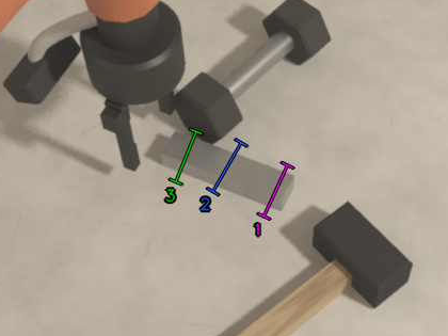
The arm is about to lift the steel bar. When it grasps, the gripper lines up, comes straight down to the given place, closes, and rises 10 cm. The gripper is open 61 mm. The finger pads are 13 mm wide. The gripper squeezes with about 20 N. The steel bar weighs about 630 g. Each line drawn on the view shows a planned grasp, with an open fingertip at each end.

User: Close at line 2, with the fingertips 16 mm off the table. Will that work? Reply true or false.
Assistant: true
